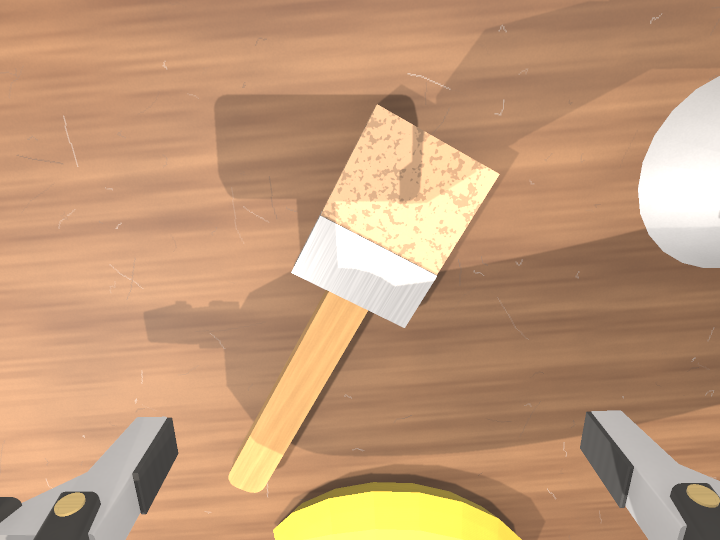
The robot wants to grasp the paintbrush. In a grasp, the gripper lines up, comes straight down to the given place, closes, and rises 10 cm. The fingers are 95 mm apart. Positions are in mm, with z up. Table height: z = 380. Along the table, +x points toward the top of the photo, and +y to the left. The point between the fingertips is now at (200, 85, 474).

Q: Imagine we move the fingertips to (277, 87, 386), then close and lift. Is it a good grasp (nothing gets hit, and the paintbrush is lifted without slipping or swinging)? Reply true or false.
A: false
